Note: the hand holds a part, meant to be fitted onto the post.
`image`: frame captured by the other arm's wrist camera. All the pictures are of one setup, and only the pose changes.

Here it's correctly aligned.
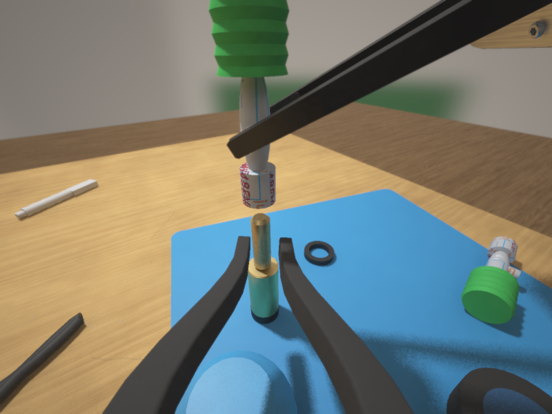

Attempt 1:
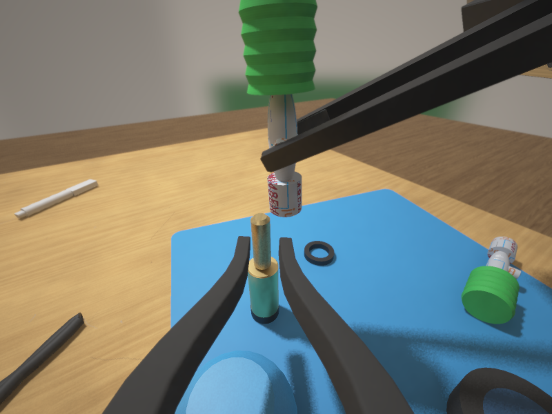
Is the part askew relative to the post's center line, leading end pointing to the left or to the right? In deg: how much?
3° right
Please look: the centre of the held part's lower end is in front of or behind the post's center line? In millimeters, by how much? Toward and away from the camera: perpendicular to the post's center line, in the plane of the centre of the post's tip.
0.6 mm behind
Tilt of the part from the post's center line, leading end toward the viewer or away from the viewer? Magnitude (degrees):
1° toward
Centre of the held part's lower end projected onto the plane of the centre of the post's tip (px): [285, 215]
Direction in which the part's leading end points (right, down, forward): [0.05, 0.85, 0.53]

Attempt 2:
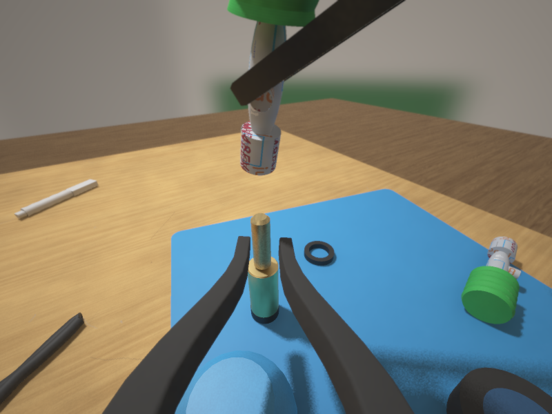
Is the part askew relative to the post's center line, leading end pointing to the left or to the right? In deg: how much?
7° left
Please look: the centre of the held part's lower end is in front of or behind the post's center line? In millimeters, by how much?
1.5 mm behind
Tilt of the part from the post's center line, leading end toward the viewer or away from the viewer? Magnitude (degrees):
14° away
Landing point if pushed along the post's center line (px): [260, 215]
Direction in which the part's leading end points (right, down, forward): [-0.13, 0.69, 0.71]

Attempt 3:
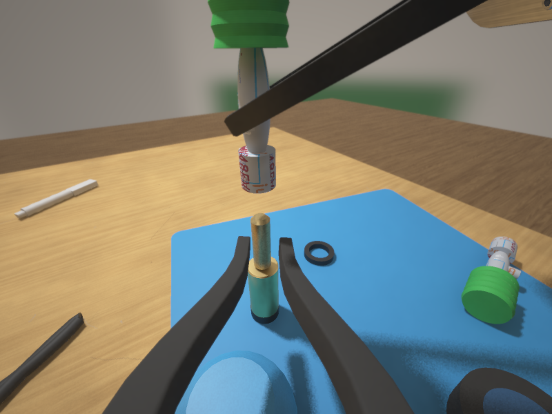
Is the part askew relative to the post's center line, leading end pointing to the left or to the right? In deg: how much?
0°
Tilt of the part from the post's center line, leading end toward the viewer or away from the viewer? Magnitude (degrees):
0°
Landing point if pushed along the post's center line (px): [260, 216]
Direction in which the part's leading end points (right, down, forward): [0.01, 0.84, 0.54]

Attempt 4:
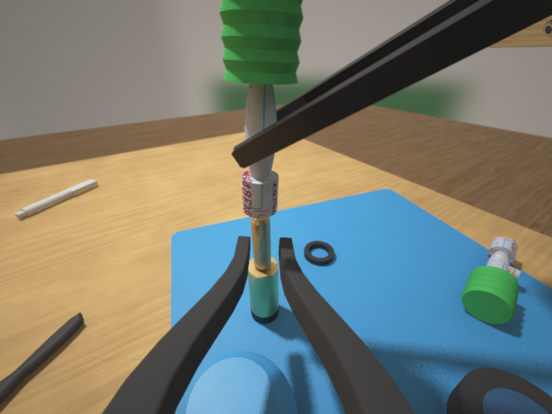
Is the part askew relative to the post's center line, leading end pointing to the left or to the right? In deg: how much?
3° left
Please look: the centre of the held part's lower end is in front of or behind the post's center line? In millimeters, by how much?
5.2 mm in front
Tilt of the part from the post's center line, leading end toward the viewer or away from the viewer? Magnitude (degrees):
0°
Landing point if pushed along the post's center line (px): [260, 223]
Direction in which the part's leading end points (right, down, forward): [-0.04, 0.85, 0.53]

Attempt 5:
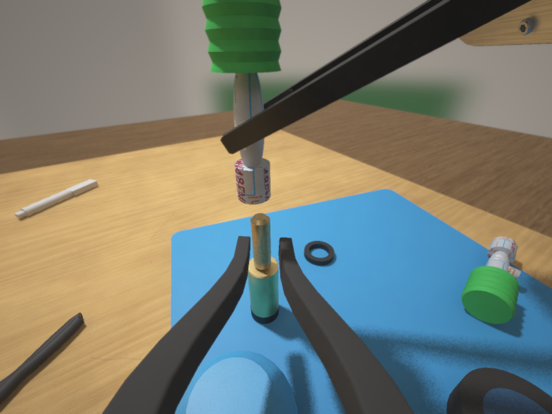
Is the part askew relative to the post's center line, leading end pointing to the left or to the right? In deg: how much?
0°
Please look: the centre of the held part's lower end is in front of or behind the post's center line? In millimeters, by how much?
2.2 mm behind
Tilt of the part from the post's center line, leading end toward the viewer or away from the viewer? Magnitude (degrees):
0°
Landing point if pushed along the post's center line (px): [255, 214]
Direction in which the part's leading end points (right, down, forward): [0.01, 0.84, 0.54]

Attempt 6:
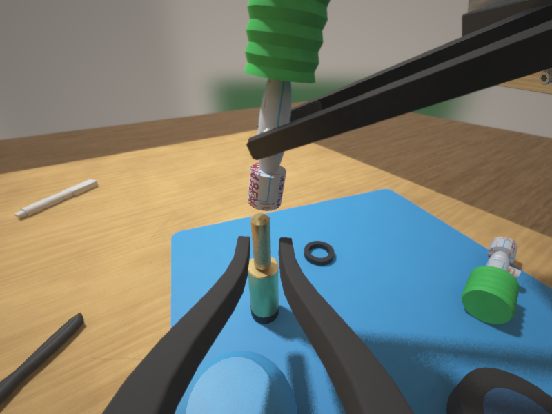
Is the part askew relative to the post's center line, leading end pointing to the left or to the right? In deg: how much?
8° left
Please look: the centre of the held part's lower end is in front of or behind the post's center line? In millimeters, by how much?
1.3 mm in front
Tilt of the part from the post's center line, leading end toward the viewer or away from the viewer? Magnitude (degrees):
1° away
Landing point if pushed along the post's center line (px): [265, 218]
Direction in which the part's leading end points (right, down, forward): [-0.13, 0.83, 0.54]
